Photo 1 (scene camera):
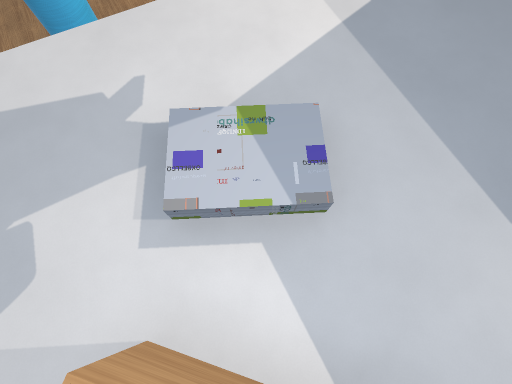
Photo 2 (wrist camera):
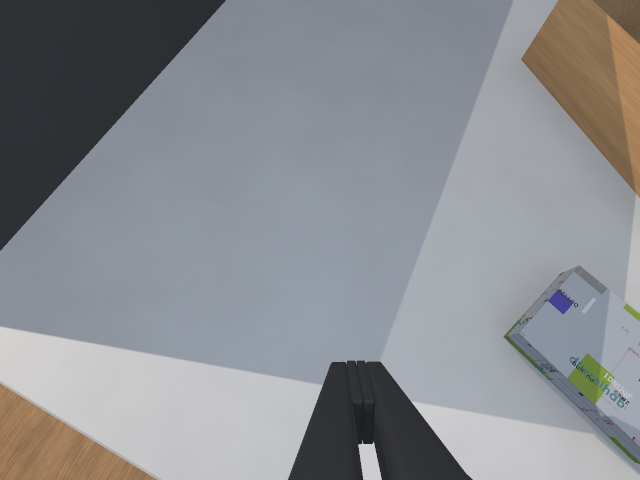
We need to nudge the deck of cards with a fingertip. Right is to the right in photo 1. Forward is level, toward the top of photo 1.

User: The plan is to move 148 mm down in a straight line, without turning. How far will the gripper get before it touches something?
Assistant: About 133 mm
